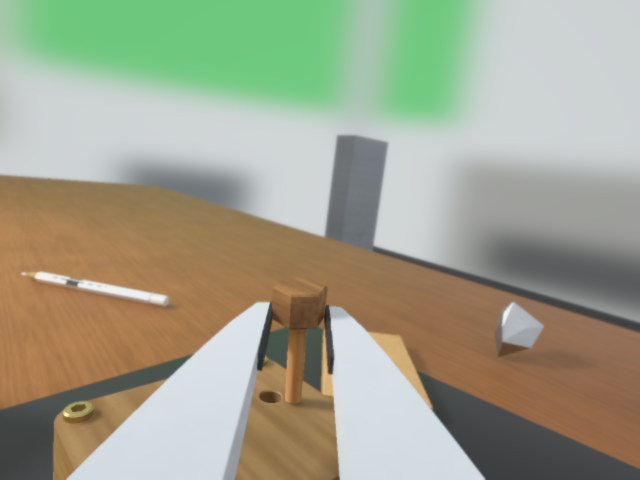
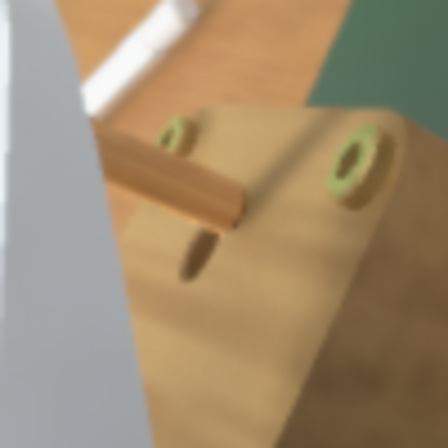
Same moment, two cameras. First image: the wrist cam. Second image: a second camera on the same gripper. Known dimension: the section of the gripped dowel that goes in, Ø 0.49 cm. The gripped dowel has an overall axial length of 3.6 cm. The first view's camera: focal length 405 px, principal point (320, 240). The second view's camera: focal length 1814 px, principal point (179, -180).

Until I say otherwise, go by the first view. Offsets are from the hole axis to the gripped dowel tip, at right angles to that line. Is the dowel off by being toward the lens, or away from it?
Toward the lens, 1.7 mm.

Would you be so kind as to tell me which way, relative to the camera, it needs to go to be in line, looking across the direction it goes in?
Away from the camera

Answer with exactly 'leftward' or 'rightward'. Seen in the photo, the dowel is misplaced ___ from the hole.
rightward

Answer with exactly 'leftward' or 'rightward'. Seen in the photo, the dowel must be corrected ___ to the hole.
leftward

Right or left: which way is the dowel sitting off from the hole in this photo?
right

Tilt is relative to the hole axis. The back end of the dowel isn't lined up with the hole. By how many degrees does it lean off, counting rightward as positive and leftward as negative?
-2.7°

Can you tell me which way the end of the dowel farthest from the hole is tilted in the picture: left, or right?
Left

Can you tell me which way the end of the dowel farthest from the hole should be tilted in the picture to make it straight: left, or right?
Right

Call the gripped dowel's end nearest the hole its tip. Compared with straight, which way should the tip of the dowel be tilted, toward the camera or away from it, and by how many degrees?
Toward the camera, 5.3°

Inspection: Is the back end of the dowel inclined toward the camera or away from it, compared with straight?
The back end is inclined 5.3° toward the camera.
